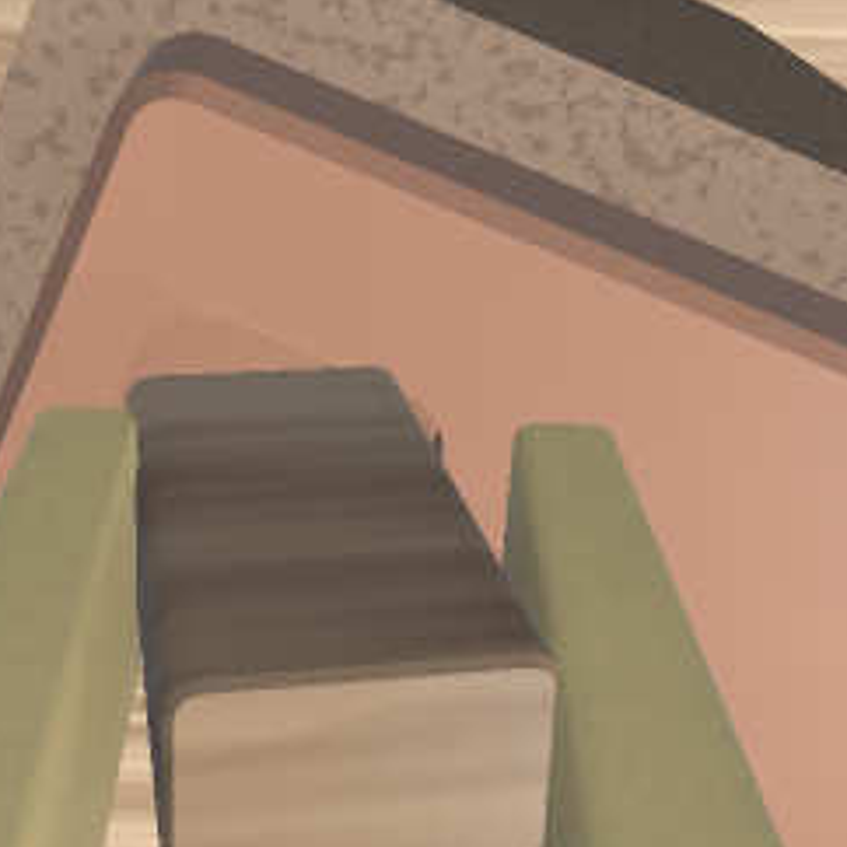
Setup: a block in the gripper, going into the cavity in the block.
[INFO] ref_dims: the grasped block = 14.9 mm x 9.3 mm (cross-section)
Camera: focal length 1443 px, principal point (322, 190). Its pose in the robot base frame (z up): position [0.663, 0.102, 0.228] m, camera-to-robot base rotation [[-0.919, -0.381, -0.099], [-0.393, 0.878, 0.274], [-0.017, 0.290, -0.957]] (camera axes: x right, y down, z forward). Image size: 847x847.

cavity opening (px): (267, 459)
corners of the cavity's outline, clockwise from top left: (160, 295), (466, 418), (368, 612), (73, 499)
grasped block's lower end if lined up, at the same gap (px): (255, 569)
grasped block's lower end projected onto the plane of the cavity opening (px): (273, 350)
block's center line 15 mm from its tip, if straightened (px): (242, 598)
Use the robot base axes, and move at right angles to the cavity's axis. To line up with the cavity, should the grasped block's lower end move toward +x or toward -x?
-x
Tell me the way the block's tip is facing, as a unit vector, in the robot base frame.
[0.17, 0.09, -0.98]
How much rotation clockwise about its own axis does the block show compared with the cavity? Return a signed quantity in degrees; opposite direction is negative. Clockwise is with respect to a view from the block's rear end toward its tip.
-21
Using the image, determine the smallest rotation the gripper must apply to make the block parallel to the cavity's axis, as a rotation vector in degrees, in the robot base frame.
[-5, 10, 0]
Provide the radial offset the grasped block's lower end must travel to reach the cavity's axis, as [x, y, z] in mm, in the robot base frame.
[-2.6, 7.3, 0.0]
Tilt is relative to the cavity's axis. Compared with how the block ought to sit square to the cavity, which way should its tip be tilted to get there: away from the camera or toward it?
Toward it
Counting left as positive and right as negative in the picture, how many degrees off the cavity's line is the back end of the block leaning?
-11°
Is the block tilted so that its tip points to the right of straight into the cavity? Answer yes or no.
no
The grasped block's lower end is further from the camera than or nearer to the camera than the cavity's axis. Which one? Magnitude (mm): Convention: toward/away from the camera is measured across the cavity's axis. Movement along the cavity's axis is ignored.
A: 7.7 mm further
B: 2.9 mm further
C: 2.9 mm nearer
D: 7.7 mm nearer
D
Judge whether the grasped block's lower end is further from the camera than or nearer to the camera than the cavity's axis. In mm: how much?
7.7 mm nearer
